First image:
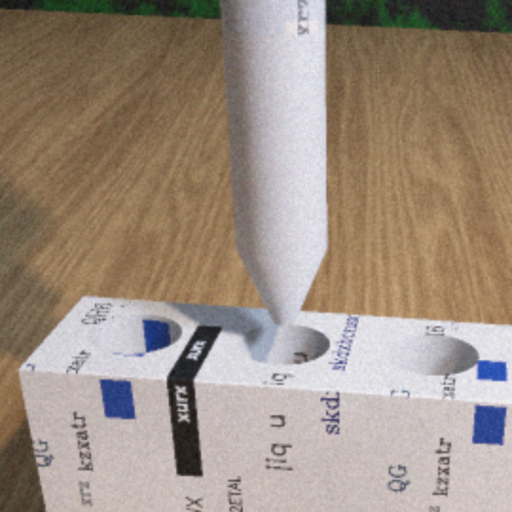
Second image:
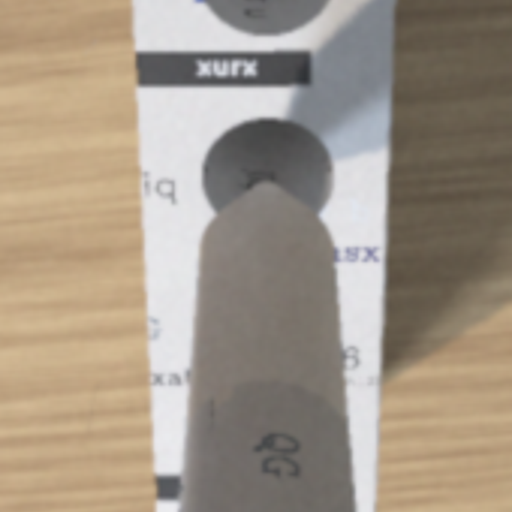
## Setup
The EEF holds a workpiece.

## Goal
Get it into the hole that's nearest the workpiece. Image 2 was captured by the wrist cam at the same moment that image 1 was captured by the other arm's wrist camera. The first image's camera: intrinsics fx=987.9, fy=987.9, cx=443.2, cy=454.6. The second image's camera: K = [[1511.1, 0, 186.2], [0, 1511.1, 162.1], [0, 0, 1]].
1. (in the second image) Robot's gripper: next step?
It's lined up and straight, so guide it straight in.
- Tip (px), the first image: [284, 321]
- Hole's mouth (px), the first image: [284, 343]
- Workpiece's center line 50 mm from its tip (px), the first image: [275, 86]
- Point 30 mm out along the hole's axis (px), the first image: [279, 214]
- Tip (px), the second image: [266, 196]
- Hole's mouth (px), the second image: [267, 177]
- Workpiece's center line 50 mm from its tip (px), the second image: [267, 393]
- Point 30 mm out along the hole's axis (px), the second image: [267, 280]
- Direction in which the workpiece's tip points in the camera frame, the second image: [0.05, -0.46, 0.89]
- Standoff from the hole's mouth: 5.8 mm
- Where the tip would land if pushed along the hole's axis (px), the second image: [266, 178]
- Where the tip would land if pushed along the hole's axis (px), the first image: [284, 344]
